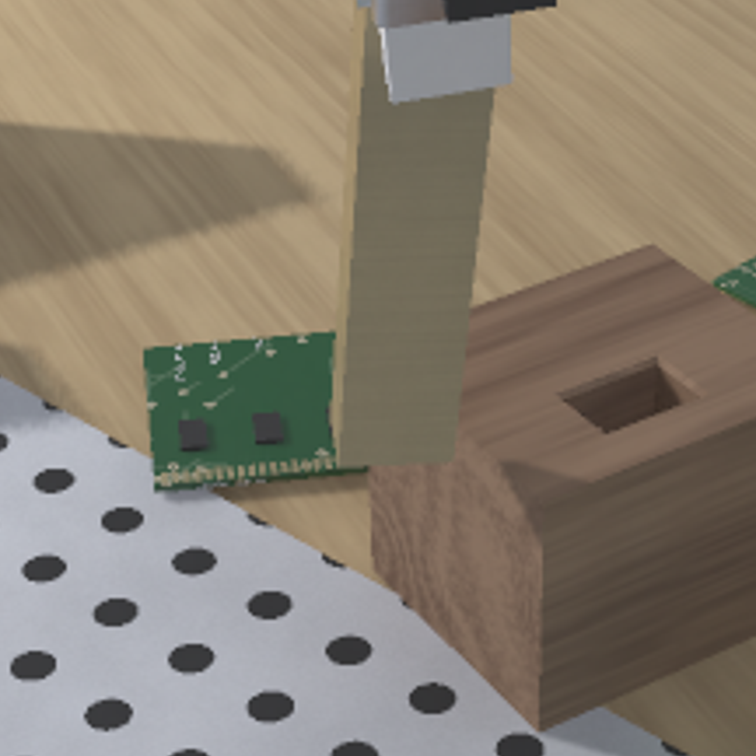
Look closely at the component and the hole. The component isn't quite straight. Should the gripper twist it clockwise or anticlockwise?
anticlockwise
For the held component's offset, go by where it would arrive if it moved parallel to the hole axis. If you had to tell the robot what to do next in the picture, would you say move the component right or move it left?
I'd say move it right.
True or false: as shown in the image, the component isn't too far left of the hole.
False
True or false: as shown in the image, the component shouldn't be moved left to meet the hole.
True
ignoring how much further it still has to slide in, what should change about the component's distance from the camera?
make it farther
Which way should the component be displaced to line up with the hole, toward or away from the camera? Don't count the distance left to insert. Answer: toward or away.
away
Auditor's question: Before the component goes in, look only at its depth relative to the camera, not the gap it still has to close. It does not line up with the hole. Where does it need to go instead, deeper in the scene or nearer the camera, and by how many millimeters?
Deeper in the scene, 20 mm
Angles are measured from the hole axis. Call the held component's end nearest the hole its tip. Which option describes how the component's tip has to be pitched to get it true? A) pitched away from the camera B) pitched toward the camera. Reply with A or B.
B
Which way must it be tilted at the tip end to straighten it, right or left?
right
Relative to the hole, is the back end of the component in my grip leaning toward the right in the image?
Yes
